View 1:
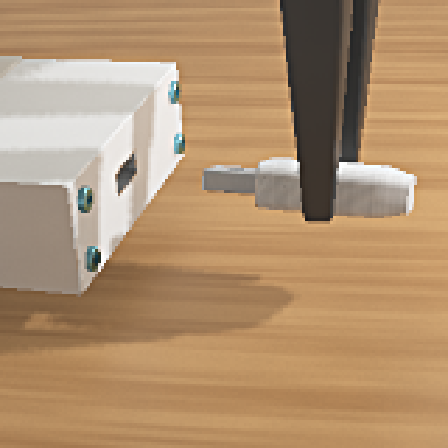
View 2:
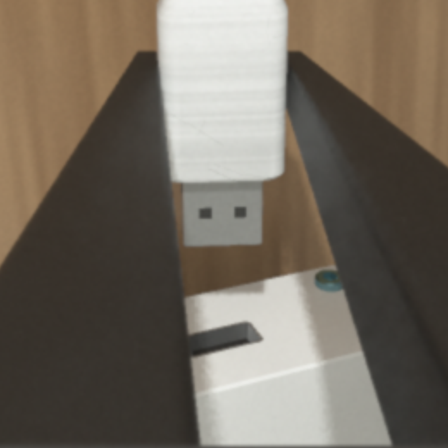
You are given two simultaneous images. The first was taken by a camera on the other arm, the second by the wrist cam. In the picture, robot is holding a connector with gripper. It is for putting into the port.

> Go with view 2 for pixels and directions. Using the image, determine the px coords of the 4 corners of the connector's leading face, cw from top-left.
[181, 233], [258, 230], [262, 244], [183, 247]
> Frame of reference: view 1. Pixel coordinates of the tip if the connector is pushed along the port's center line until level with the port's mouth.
[126, 173]
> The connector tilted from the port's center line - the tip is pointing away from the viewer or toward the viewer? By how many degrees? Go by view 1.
2° toward
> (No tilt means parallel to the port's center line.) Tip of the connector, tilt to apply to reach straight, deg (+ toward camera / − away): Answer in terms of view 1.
-2°
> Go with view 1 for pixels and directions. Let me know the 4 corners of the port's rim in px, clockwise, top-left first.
[134, 151], [136, 171], [117, 196], [115, 174]
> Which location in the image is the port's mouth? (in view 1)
[126, 173]
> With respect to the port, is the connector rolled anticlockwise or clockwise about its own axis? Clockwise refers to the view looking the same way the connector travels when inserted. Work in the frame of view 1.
clockwise
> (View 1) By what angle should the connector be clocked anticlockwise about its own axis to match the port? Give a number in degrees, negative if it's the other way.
20
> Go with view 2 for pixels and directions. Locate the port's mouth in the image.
[219, 339]
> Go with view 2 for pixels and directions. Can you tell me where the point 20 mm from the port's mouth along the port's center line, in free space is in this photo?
[223, 231]
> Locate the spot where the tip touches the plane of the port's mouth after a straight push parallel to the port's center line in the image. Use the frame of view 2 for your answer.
[218, 339]
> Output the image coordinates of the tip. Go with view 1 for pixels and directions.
[209, 177]
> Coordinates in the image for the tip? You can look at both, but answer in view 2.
[221, 238]
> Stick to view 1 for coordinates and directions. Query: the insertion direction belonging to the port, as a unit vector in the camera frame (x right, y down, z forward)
[-0.96, -0.06, 0.28]
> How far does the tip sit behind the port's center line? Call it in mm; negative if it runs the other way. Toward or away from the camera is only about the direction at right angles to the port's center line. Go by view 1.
0.3
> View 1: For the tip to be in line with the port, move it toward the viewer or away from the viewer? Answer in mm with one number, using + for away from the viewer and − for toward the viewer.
-0.3
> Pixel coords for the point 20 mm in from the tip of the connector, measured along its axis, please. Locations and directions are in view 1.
[301, 185]
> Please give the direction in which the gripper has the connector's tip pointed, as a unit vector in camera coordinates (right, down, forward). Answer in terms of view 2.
[0.04, 0.94, 0.35]
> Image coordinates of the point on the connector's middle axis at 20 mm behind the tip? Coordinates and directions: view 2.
[221, 119]
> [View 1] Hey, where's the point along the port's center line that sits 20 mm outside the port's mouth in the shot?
[214, 178]
